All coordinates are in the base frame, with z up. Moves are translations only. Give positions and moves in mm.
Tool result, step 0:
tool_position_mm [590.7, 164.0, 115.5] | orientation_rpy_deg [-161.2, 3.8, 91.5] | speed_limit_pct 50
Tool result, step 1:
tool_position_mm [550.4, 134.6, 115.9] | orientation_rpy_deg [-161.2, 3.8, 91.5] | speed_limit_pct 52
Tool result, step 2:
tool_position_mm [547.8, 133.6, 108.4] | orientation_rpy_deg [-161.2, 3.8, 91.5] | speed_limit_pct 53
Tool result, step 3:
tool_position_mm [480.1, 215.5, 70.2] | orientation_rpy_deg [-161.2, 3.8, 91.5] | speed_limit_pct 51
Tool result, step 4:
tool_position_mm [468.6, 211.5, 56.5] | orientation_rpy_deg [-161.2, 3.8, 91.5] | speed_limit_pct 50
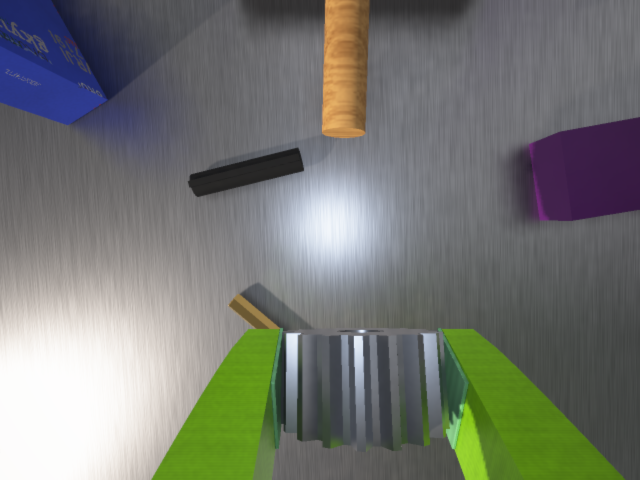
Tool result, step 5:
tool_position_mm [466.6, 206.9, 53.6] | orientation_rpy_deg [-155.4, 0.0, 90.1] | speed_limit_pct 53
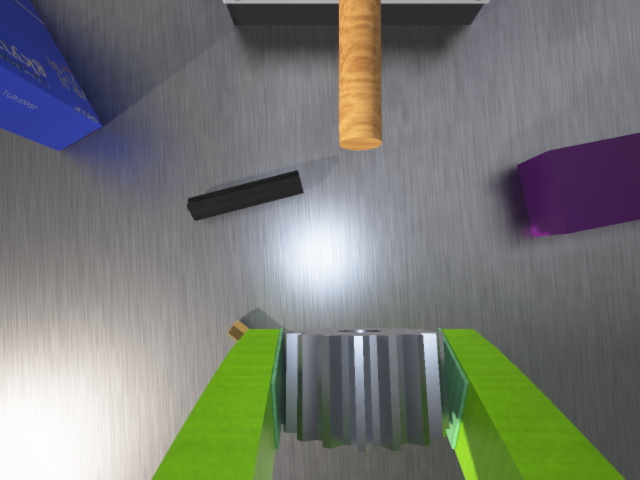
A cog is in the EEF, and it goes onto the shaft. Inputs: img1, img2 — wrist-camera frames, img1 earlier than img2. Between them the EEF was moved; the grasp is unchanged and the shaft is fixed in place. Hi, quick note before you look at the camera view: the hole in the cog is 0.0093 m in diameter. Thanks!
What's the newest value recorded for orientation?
[-155.4, 0.0, 90.1]
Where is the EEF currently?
[466.6, 206.9, 53.6]
